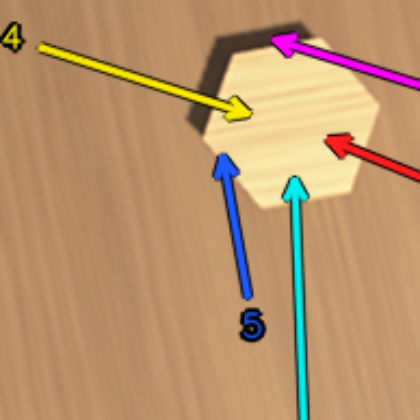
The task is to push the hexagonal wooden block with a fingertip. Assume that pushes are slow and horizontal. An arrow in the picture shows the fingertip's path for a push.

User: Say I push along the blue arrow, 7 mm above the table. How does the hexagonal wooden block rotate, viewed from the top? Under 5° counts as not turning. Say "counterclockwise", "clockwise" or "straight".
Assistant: clockwise

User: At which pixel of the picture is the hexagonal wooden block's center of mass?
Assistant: (292, 124)

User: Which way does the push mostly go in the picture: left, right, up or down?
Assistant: up

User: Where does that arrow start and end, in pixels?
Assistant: From (247, 296) to (223, 157)
